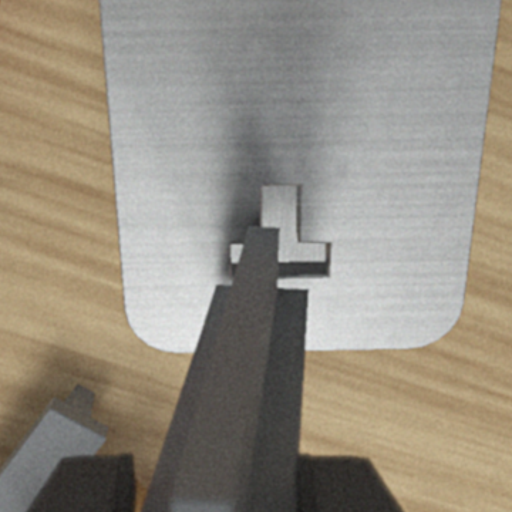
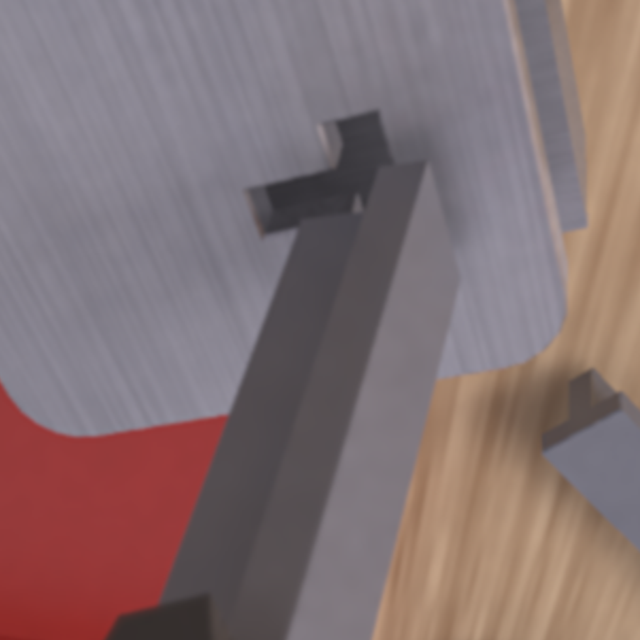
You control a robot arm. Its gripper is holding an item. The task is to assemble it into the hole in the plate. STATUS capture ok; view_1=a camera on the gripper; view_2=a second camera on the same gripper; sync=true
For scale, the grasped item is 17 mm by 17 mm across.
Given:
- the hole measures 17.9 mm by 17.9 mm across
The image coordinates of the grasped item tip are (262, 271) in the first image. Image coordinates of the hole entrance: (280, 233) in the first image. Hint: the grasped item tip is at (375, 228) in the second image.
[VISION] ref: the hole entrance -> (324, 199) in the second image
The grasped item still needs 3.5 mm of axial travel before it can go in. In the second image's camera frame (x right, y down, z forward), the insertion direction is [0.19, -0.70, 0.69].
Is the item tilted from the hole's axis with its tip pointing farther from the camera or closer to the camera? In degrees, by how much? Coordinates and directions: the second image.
closer, 9°
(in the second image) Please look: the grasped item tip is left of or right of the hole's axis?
right
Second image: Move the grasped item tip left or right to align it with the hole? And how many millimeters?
left, 7 mm
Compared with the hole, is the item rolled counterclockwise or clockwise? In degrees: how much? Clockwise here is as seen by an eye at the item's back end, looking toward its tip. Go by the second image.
clockwise, 1°
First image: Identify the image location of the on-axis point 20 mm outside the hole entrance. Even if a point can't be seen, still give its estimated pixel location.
(287, 284)
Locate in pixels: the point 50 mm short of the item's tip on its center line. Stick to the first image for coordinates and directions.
(237, 397)
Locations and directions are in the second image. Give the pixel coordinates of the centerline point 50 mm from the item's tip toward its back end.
(268, 564)
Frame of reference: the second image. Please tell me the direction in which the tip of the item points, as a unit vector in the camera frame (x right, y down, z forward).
[0.27, -0.78, 0.57]
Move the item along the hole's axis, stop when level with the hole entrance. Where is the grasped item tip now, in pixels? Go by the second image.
(379, 212)
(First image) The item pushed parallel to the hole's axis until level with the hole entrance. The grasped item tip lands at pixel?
(262, 262)
